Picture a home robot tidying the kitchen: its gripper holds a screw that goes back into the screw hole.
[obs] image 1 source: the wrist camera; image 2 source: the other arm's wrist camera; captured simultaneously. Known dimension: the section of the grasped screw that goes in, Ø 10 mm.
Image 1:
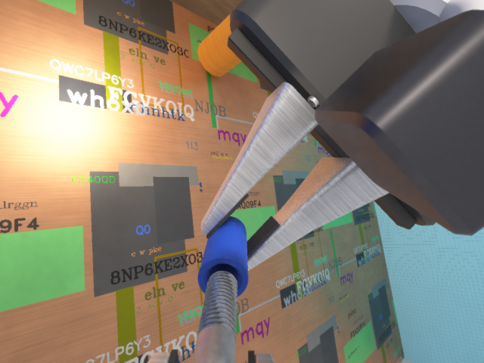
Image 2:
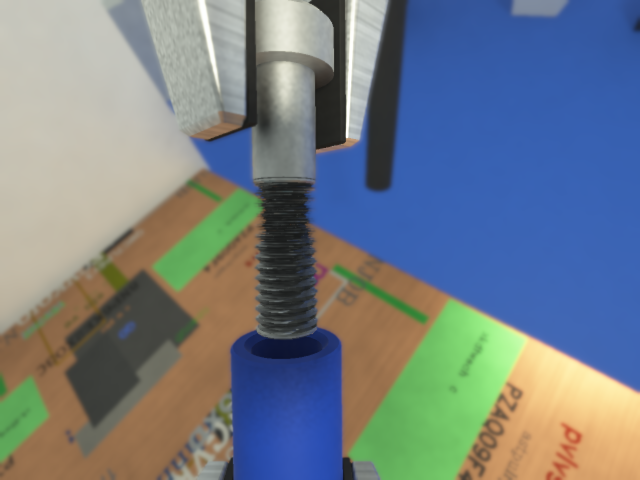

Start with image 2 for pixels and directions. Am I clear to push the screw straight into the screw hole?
Yes. It's lined up and straight, so guide it straight in.
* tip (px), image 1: [222, 283]
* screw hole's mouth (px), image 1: [223, 279]
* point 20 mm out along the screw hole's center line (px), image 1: [217, 326]
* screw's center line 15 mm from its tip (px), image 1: [218, 317]
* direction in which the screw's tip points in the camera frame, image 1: [-0.01, -0.23, 0.97]
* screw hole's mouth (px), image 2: [286, 341]
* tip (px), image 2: [287, 329]
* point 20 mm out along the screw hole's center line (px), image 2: [284, 215]
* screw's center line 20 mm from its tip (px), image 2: [285, 202]
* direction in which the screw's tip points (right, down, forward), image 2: [0.01, 1.00, 0.06]
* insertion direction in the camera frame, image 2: [0.01, 1.00, 0.06]
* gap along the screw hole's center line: 2.0 mm
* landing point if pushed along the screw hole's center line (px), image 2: [287, 341]
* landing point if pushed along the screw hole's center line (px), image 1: [222, 279]
